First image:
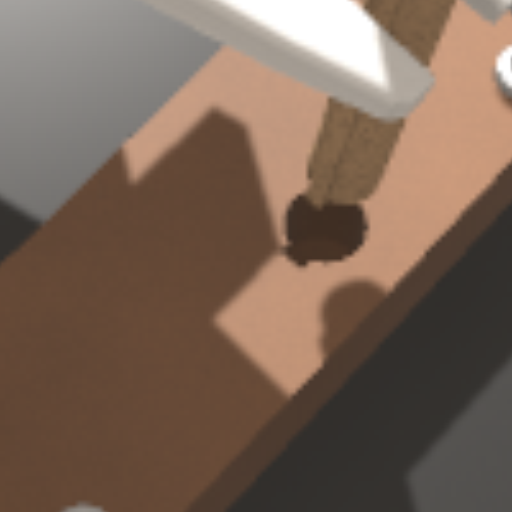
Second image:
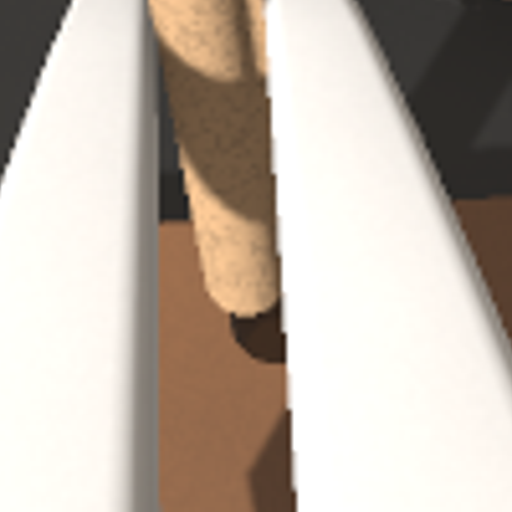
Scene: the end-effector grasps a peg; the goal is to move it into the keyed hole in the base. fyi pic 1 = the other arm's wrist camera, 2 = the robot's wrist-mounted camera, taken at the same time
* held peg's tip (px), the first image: [344, 169]
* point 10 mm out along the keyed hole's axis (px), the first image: [331, 180]
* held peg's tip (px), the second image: [246, 274]
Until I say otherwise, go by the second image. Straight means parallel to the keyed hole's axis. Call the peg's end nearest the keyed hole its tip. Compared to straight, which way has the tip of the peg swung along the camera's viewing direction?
Toward the camera
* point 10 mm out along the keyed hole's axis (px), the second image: [266, 273]
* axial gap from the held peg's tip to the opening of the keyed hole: 0.010 m
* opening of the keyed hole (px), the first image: [325, 224]
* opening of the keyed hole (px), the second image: [274, 316]
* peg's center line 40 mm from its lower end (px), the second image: [200, 12]
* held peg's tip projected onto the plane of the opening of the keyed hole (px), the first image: [338, 213]
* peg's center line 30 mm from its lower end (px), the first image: [393, 40]
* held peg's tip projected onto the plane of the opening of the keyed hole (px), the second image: [255, 315]
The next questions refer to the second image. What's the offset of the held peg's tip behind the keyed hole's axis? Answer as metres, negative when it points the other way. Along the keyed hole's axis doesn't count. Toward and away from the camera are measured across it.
0.000
